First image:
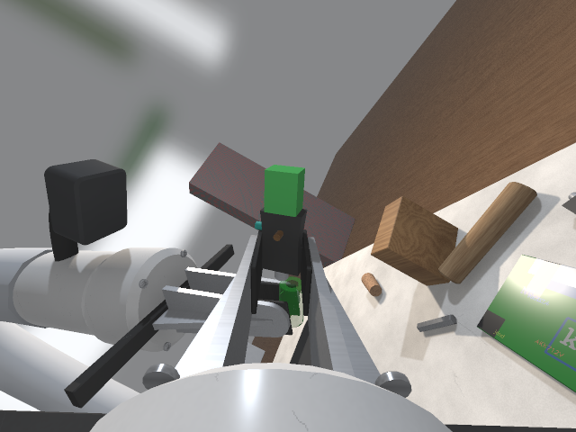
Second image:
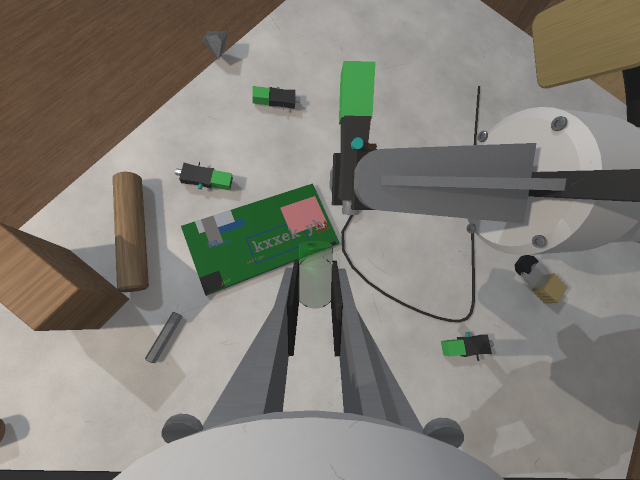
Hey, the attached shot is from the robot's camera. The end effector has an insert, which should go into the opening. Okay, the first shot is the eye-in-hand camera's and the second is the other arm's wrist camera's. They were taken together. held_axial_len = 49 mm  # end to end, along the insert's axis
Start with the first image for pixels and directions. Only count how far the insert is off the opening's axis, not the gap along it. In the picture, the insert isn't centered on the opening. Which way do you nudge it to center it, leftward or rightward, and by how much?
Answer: Rightward, 5 mm

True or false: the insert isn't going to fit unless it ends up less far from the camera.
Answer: False

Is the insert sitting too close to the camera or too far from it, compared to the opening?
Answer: Too close
